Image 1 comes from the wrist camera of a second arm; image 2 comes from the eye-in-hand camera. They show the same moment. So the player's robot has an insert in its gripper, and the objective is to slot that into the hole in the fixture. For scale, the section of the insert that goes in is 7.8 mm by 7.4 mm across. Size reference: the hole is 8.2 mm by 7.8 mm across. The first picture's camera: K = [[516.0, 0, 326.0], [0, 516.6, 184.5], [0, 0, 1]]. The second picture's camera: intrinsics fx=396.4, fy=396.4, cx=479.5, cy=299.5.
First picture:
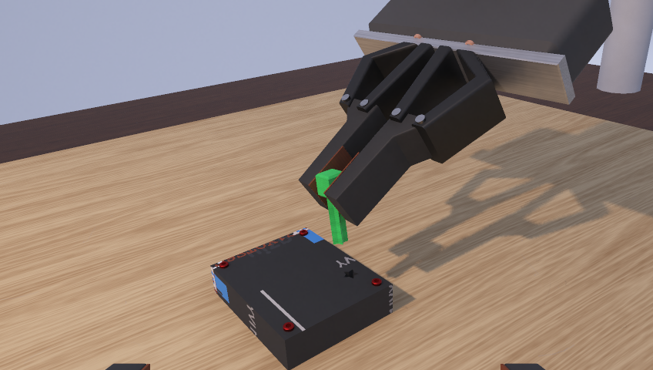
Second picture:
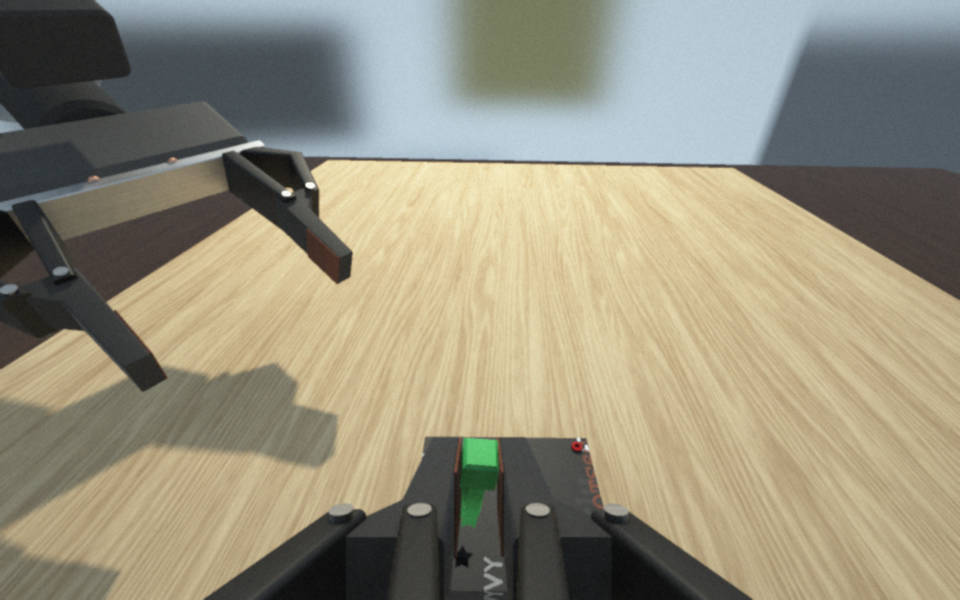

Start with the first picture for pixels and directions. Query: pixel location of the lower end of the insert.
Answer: (339, 241)
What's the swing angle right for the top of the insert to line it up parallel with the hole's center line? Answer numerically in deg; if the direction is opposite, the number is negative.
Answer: +4
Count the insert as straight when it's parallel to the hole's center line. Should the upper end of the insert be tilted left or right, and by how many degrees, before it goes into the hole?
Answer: Right, 4 degrees
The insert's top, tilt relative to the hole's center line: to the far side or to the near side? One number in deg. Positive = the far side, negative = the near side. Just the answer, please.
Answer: +6
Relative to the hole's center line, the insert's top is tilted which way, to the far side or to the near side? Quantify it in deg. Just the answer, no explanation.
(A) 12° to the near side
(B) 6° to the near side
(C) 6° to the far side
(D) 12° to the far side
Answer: C
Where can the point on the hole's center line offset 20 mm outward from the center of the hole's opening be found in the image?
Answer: (349, 240)
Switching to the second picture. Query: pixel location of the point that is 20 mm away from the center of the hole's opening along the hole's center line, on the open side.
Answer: (460, 528)
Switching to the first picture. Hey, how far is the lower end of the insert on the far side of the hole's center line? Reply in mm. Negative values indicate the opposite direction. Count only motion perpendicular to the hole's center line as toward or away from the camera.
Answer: 0
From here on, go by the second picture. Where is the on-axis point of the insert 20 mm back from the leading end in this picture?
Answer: (475, 483)
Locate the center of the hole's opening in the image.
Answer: (462, 557)
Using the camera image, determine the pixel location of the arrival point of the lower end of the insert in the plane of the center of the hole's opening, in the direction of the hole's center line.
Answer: (469, 546)
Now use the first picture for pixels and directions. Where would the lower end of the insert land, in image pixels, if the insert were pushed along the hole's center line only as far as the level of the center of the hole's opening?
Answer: (341, 274)
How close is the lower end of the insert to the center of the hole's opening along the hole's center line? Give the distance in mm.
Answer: 20 mm
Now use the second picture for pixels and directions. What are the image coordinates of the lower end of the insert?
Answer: (468, 517)
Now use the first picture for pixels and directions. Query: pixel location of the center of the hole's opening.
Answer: (350, 274)
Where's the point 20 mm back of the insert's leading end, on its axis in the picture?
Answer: (334, 203)
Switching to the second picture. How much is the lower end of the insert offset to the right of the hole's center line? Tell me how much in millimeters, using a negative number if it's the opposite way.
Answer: +3
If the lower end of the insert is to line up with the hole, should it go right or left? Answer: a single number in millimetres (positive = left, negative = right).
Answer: +3
